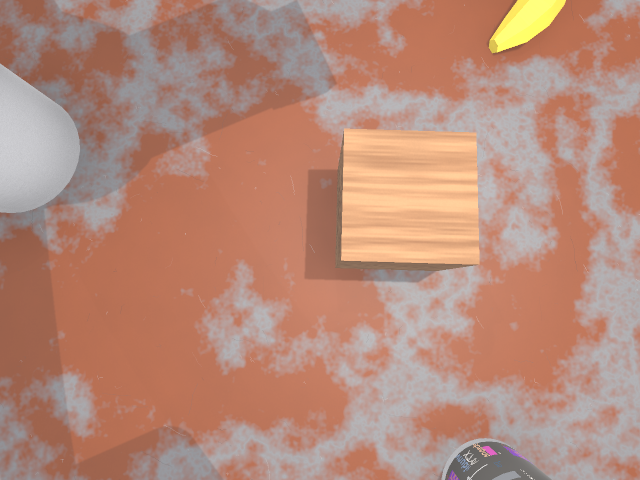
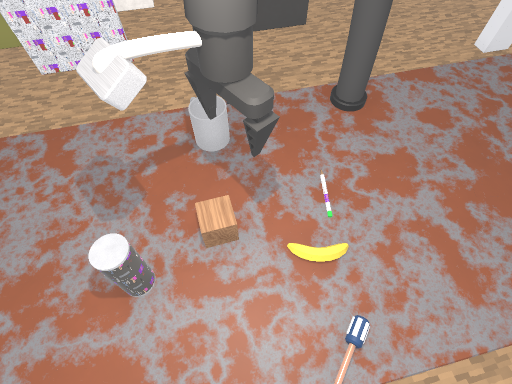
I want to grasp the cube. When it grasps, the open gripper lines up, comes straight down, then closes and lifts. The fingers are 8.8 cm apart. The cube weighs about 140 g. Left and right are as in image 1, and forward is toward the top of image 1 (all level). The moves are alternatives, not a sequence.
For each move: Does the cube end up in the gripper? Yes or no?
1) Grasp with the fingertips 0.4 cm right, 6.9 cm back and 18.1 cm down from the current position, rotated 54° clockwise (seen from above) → No
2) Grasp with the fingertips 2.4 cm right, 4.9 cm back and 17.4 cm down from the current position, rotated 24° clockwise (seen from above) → Yes
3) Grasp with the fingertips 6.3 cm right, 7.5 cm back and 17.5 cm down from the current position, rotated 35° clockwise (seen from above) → No
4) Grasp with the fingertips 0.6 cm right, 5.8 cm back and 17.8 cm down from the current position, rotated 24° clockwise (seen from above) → No
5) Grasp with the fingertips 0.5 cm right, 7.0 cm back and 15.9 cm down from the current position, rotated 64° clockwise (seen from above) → No
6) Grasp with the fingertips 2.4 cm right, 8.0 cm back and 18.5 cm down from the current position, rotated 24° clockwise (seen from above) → Yes
